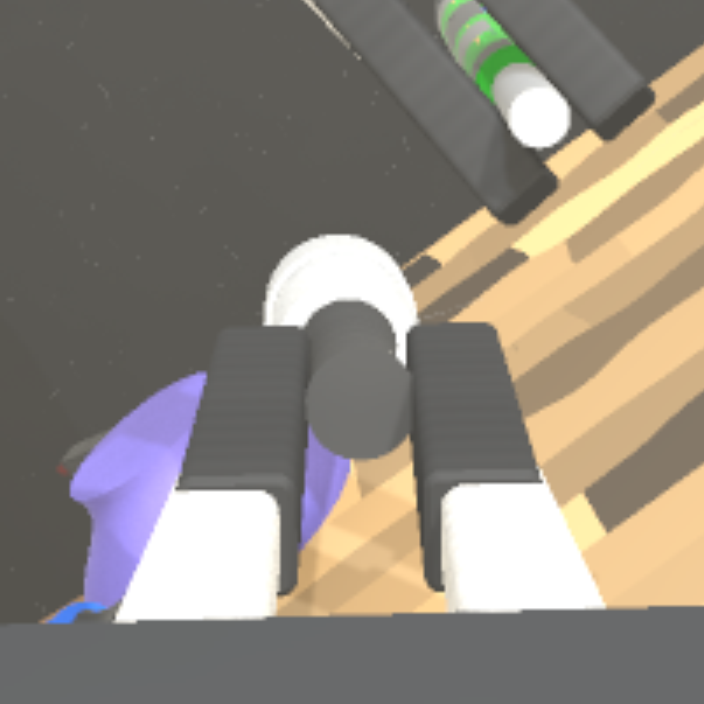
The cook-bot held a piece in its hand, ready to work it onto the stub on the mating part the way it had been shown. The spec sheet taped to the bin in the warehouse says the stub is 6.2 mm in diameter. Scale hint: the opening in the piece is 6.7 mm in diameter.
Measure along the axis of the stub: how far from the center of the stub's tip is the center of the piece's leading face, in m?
Can't tell exactly when looking along the axis: roughly 0.000 to 0.006 m. A look from the side would help.
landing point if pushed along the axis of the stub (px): [337, 303]

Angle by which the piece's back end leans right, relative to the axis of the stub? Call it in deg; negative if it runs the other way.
+3
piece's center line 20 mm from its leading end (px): [346, 342]
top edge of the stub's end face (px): [539, 87]
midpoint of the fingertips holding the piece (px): [358, 370]

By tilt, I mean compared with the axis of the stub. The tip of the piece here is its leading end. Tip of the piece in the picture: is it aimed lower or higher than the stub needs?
lower

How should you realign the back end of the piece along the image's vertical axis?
Tilt it down
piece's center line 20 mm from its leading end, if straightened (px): [335, 361]
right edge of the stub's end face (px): [569, 117]
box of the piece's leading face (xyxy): [265, 234, 408, 376]

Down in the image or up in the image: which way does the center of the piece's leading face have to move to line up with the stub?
up
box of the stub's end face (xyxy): [508, 87, 569, 147]
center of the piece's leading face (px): [337, 305]
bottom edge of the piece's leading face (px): [338, 376]
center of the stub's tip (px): [539, 117]
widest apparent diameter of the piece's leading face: 145 px
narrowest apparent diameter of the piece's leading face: 141 px
